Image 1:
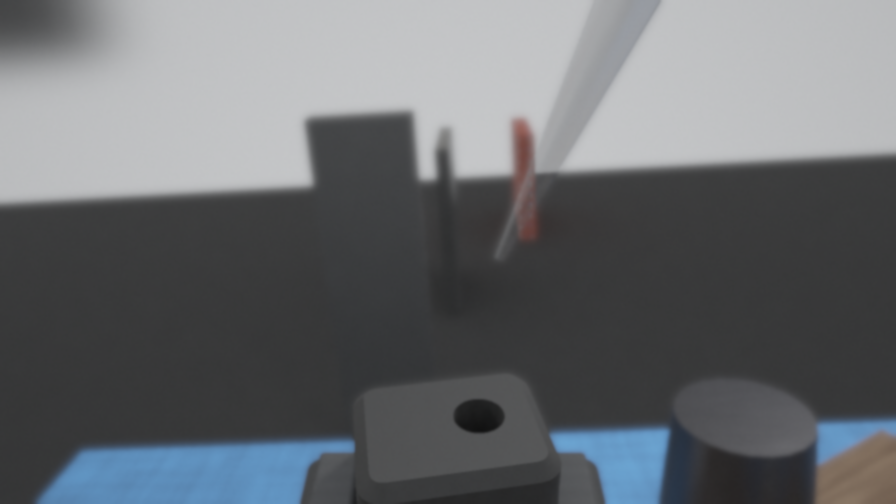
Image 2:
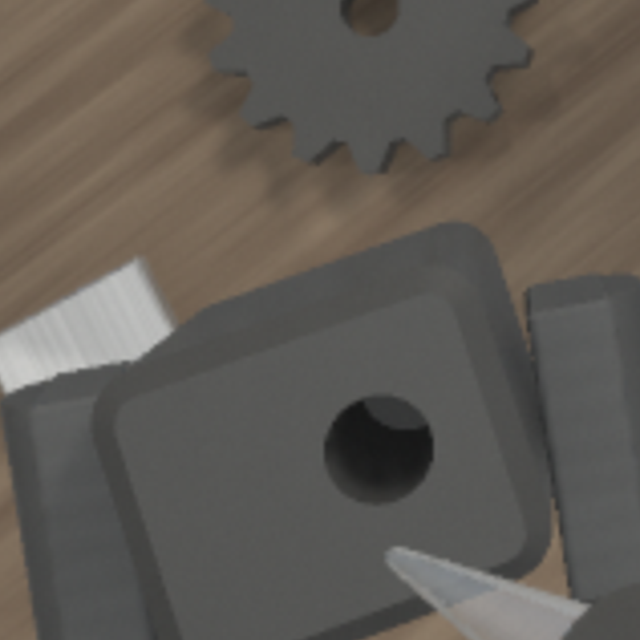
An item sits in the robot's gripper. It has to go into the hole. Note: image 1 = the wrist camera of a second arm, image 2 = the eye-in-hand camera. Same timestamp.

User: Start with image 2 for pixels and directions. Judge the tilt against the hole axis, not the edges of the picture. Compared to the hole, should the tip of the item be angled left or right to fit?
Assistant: Right.

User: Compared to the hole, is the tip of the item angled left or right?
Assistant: Left.

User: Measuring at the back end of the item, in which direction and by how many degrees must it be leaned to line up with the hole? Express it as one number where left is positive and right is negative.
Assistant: +22°

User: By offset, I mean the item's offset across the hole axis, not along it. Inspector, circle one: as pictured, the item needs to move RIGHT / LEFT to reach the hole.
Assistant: Left

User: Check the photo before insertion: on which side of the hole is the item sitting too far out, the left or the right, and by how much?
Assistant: The right, 2.9 mm

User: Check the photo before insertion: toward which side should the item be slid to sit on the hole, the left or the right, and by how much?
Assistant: The left, 2.9 mm

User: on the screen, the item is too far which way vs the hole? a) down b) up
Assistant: a

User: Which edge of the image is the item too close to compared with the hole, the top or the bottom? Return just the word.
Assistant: bottom

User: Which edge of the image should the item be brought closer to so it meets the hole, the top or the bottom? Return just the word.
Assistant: top
